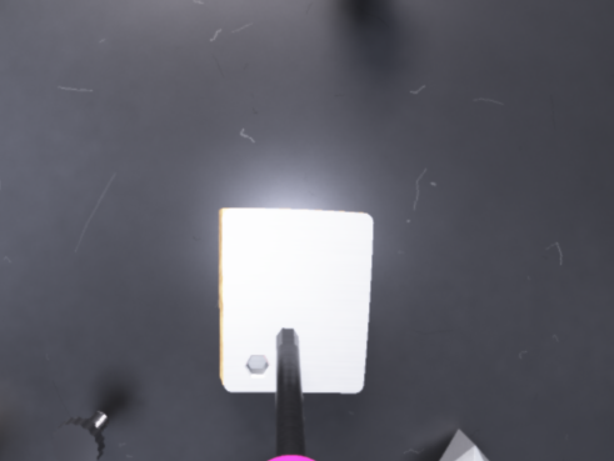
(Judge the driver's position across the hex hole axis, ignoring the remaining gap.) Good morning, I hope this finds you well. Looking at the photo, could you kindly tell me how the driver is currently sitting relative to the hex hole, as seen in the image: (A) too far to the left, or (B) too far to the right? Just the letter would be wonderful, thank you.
B
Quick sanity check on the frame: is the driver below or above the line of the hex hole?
Above
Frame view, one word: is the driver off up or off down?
up
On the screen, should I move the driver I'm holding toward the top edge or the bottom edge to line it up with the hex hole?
bottom
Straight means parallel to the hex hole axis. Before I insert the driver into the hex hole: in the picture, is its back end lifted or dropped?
Dropped
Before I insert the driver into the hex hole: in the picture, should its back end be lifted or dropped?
Lifted
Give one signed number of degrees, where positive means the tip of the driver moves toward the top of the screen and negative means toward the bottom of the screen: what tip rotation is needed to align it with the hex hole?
-19
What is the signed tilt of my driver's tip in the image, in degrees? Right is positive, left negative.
4°
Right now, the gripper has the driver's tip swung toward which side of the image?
Right
